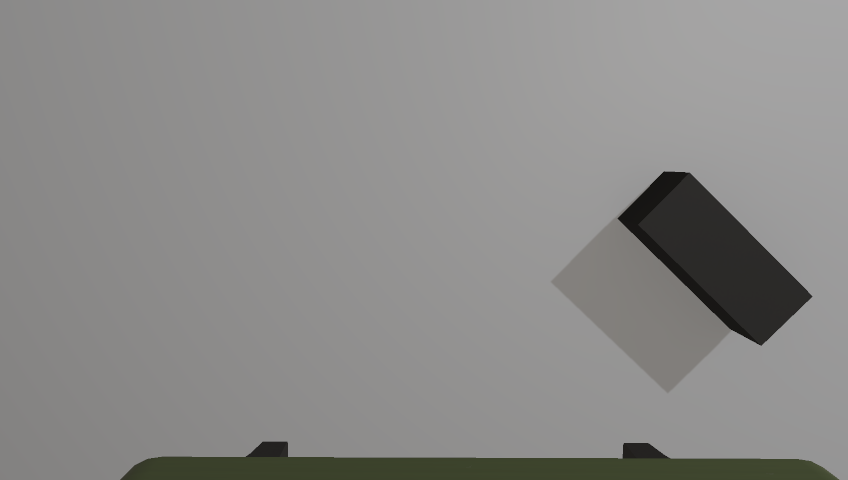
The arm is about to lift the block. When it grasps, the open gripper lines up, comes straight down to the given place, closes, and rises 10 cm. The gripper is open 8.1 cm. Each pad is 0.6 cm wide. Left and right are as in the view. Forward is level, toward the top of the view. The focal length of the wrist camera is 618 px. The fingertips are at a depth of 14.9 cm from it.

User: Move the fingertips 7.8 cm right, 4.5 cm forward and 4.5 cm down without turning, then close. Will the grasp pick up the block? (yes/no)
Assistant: yes

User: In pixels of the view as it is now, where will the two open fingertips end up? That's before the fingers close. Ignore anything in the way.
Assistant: [571, 241] and [834, 243]

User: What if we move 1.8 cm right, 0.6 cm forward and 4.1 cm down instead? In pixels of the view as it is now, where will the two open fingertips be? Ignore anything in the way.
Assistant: [373, 371] and [636, 372]
